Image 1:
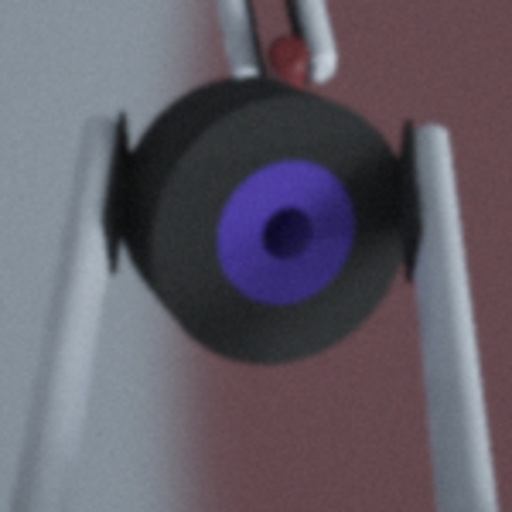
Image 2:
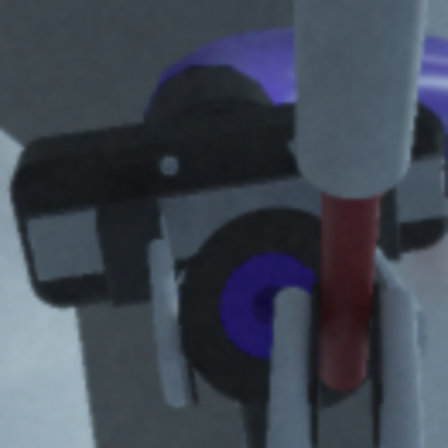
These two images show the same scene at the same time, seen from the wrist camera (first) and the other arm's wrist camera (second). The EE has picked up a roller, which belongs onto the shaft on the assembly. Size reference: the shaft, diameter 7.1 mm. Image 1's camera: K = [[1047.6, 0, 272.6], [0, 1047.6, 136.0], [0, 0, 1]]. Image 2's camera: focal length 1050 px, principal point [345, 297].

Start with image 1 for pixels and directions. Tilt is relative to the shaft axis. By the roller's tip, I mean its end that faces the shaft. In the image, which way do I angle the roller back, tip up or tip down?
Tip down
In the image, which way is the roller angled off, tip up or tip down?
Tip up
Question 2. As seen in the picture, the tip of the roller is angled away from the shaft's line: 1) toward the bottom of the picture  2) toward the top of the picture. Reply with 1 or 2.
2
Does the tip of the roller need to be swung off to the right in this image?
Yes.
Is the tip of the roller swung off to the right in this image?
No.
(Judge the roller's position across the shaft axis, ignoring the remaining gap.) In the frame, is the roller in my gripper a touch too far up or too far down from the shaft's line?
down
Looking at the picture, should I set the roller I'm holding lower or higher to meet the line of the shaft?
higher
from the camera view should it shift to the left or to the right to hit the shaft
to the right
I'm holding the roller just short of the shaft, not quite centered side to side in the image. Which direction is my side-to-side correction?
Rightward.
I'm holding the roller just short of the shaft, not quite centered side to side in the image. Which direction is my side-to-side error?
Leftward.
